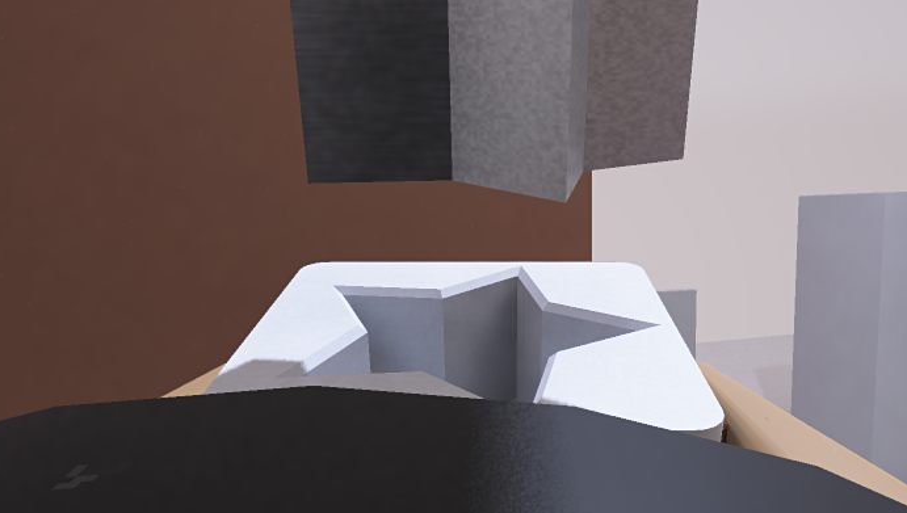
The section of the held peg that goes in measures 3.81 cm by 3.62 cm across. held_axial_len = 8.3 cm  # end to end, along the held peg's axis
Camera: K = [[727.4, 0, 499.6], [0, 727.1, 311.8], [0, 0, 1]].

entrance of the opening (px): (465, 324)
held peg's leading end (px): (491, 159)
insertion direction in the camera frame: [0.00, 0.93, 0.38]
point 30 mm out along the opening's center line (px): (460, 67)
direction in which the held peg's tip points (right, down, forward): [0.00, 0.93, 0.38]
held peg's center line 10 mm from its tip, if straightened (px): (490, 57)
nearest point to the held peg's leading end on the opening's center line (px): (462, 149)
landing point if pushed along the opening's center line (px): (492, 344)
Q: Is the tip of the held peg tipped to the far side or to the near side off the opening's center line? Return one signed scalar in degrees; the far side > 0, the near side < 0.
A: 0.0
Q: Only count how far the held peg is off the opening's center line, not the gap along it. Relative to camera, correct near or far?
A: Far
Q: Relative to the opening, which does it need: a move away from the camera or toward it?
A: away
